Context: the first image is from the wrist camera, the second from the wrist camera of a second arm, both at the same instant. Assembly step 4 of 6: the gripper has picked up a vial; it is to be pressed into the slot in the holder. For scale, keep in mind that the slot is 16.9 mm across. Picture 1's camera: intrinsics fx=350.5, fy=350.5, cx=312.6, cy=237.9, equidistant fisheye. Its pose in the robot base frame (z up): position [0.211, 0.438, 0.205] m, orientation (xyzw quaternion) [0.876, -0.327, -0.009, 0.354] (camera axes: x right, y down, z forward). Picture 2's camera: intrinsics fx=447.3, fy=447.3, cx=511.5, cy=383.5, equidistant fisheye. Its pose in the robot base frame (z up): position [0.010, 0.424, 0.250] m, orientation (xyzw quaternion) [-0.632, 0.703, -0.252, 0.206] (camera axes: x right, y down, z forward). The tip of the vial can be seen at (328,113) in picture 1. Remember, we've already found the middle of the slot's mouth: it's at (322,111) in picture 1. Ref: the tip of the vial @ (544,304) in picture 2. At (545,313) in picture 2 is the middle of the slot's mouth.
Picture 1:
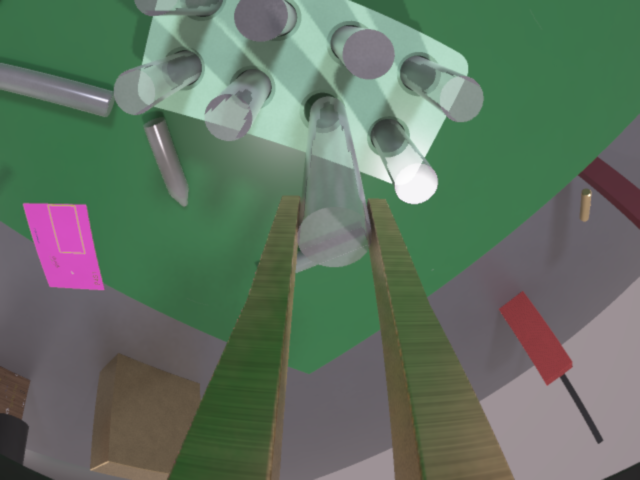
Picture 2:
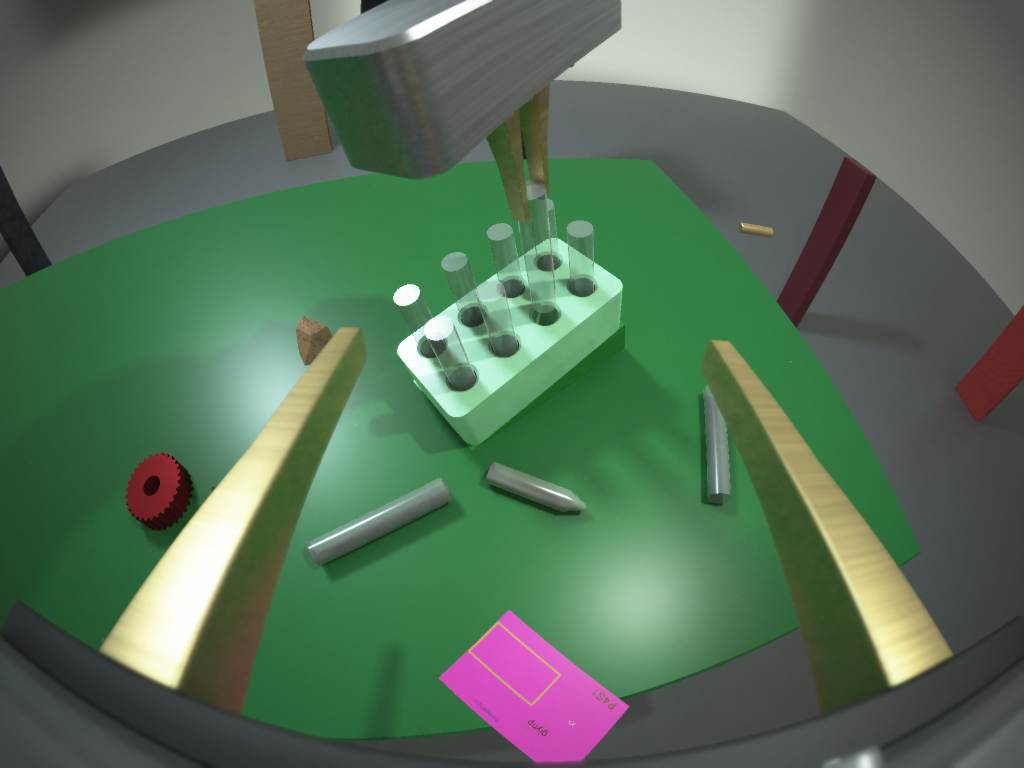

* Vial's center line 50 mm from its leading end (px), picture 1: (330,160)
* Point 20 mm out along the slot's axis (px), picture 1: (324,124)
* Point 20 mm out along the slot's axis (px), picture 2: (542,292)
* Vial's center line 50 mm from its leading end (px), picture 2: (537,247)
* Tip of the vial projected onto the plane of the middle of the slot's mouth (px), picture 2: (545,310)
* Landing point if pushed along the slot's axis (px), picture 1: (327,109)
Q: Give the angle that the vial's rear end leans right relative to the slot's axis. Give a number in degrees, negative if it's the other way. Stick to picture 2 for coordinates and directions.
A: 0
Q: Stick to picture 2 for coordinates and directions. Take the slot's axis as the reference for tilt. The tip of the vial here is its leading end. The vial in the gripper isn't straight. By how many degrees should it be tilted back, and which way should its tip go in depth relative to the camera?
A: 2°, tip toward the camera
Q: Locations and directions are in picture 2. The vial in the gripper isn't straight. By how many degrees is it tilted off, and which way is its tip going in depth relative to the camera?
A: 2°, tip away from the camera
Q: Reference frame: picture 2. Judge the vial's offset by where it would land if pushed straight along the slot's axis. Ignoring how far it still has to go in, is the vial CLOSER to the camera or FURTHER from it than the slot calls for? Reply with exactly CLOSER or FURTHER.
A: FURTHER
